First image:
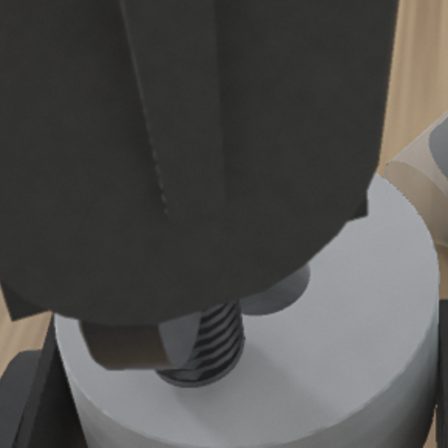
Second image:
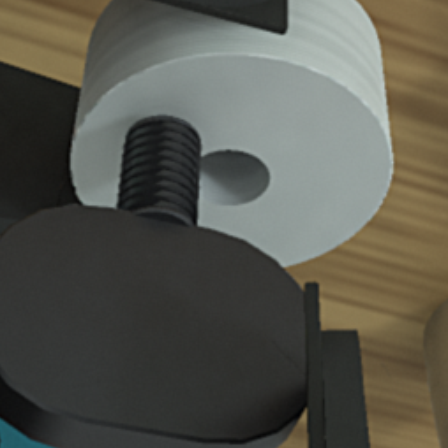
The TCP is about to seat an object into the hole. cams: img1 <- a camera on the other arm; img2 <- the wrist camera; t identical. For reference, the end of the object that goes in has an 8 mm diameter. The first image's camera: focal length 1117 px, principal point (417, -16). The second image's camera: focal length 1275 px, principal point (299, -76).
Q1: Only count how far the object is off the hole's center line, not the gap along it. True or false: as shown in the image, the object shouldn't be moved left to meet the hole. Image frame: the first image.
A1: True

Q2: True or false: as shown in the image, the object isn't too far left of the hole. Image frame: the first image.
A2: False

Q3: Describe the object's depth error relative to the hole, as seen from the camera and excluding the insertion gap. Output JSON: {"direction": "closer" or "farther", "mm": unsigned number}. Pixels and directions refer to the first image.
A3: {"direction": "closer", "mm": 7.2}
